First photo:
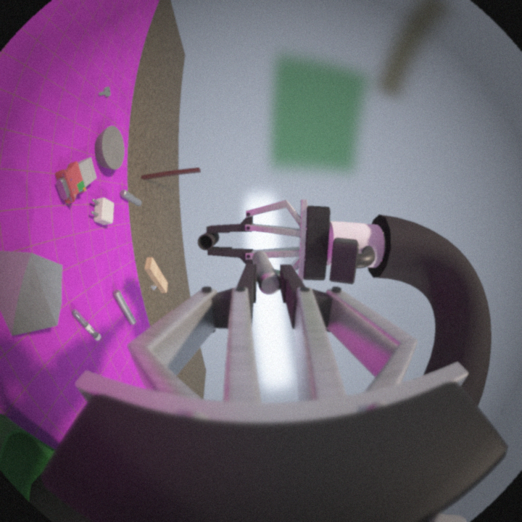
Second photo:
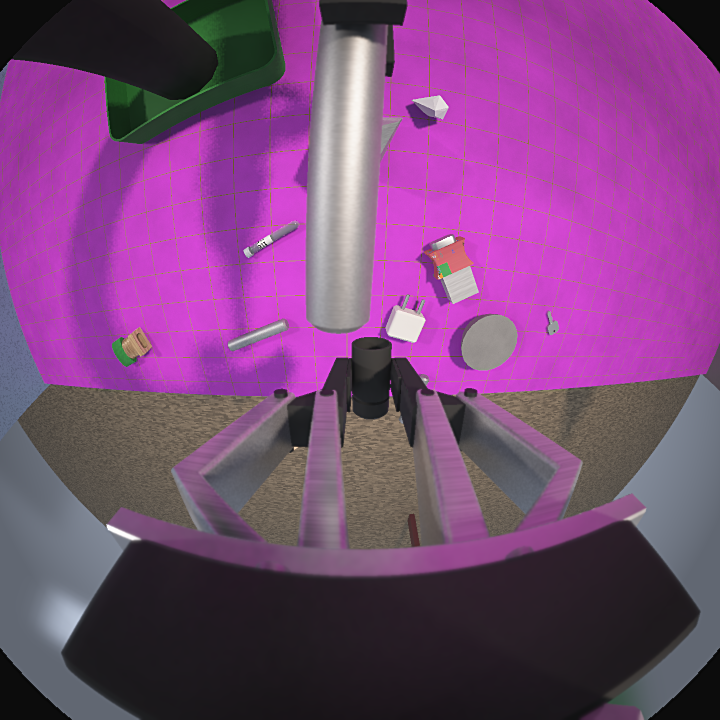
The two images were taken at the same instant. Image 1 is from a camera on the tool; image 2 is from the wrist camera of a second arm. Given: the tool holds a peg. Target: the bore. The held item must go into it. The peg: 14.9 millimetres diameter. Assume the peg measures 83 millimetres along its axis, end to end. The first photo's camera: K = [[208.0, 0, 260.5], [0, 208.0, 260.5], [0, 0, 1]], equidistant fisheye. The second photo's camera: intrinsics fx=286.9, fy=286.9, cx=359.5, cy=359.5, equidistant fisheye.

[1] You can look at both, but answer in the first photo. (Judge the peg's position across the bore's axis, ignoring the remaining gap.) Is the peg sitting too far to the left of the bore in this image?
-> No

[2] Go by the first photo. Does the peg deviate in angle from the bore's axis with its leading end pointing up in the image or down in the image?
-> Down

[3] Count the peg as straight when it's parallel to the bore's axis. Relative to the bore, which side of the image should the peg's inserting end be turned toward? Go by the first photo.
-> Right

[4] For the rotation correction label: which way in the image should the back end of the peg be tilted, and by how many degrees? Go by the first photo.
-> Left, 5°

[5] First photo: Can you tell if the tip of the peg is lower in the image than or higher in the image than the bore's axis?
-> Lower

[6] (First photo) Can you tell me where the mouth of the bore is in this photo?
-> (205, 242)

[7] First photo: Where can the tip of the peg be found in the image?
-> (259, 257)

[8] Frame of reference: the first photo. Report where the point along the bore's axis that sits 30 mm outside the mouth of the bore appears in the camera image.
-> (197, 247)

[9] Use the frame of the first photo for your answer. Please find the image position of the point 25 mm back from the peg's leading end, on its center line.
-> (261, 263)

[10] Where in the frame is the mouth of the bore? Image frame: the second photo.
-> (371, 343)

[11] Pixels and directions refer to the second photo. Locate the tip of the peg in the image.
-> (337, 324)

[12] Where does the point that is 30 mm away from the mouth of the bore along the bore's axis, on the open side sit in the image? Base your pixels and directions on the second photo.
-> (372, 279)

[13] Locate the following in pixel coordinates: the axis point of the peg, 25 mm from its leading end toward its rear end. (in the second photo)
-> (341, 216)

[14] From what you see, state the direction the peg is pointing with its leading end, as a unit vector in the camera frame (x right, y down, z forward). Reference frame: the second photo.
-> [-0.05, 0.88, 0.47]

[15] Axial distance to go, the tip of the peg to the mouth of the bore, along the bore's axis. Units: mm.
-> 27.1 mm

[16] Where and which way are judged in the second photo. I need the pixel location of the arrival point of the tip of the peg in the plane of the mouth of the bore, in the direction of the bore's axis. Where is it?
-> (340, 420)

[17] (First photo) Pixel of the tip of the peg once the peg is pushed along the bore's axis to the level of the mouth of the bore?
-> (259, 251)

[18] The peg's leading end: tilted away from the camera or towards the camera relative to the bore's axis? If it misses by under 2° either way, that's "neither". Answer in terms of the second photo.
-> Away

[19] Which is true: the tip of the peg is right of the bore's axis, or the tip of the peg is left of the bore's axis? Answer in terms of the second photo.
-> Left

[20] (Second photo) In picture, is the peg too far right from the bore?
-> No
